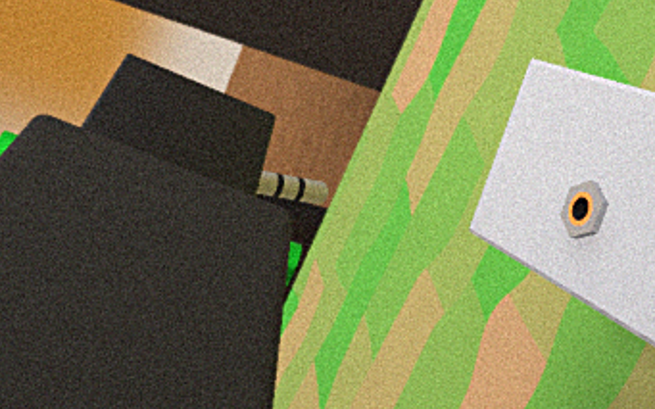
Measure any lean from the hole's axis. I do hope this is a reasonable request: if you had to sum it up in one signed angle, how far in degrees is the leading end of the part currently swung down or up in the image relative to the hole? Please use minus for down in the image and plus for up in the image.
+3.8°
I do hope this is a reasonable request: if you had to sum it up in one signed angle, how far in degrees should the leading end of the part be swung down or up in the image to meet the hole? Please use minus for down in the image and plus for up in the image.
-3.8°
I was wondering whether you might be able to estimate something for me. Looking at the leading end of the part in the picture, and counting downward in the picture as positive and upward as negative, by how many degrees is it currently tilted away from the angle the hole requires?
-3.8°
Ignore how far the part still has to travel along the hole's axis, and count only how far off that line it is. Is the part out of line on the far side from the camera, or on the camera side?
On the far side from the camera, 12.0 mm.
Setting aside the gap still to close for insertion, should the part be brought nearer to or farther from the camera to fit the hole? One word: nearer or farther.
nearer
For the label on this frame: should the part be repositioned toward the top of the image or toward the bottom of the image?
Top
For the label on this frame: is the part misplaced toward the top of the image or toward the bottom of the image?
Bottom
